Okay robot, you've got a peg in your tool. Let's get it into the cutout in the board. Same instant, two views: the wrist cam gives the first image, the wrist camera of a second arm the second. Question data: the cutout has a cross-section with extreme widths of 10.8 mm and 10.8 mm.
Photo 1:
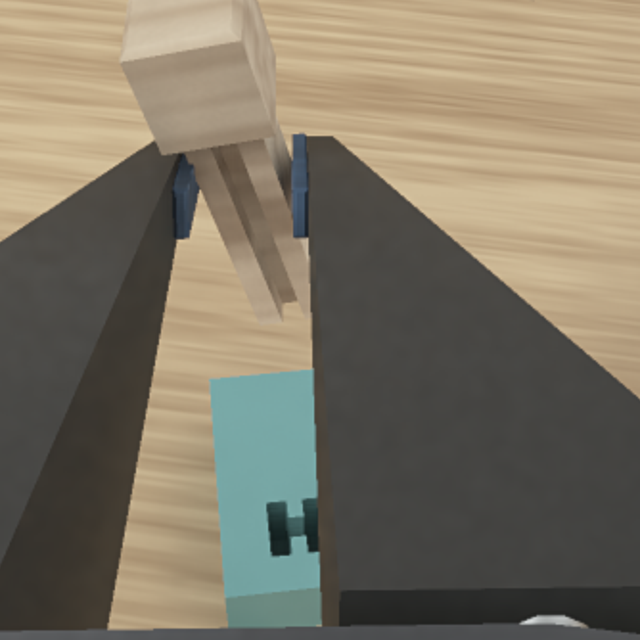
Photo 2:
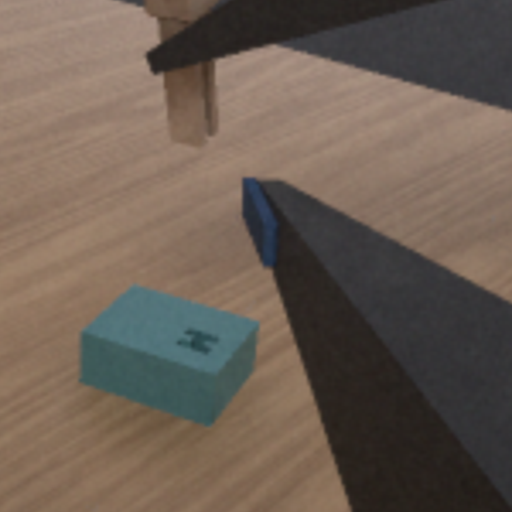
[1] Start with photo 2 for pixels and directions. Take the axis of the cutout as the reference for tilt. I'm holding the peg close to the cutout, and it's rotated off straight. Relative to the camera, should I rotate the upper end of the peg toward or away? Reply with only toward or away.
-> away
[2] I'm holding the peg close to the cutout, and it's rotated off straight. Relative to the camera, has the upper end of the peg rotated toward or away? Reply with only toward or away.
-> toward
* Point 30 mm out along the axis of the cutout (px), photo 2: (206, 255)
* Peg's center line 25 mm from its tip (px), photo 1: (251, 184)
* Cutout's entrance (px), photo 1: (297, 526)
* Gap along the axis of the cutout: 66.8 mm
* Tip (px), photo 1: (293, 292)
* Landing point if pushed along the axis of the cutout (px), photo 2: (178, 334)
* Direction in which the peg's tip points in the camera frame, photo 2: [0.11, 0.81, 0.58]
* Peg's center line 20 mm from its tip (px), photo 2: (189, 74)
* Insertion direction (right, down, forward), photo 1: [-0.02, 0.64, 0.77]
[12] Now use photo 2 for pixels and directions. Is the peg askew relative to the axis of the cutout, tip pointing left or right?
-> Right
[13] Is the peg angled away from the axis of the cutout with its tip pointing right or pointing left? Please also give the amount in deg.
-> 8.2 degrees right
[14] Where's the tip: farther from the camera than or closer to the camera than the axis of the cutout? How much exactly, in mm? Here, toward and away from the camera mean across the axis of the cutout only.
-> 2.7 mm farther
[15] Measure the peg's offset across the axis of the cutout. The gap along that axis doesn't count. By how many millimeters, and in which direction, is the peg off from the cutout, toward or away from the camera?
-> 2.7 mm away from the camera
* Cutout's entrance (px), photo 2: (198, 341)
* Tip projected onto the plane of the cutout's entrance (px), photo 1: (294, 492)
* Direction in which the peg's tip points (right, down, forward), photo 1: [0.21, 0.66, 0.72]
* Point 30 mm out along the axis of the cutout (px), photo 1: (297, 450)
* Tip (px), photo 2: (194, 136)
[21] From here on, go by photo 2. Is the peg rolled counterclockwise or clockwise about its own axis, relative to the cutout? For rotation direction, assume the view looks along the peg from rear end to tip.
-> Clockwise
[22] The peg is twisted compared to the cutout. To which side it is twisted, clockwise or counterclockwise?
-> Clockwise
